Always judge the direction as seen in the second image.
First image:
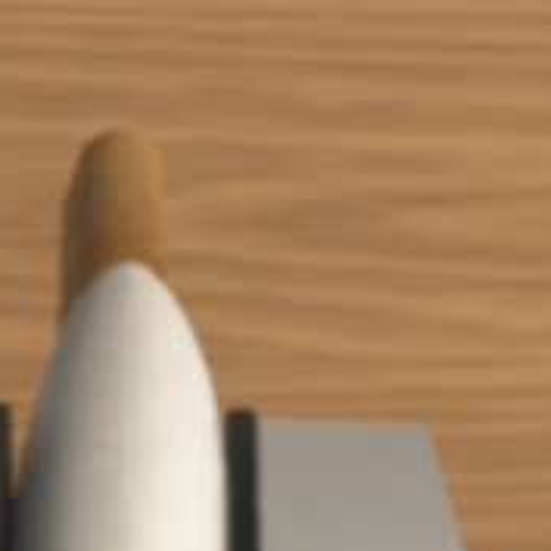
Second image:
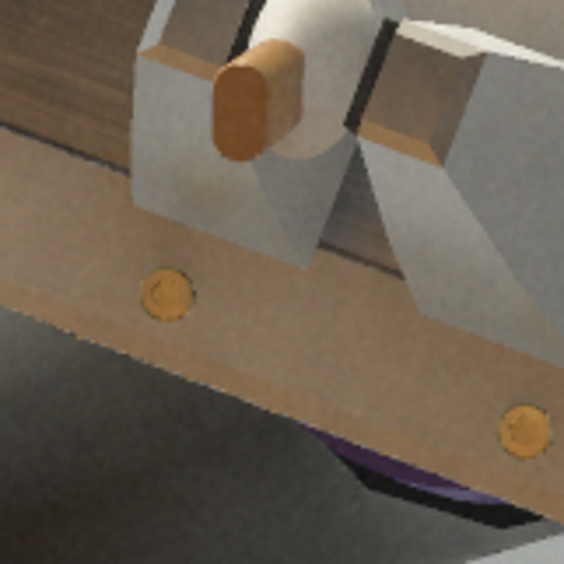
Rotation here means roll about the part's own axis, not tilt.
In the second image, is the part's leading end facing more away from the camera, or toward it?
toward
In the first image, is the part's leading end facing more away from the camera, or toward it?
away
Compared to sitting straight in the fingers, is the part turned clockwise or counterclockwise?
counterclockwise
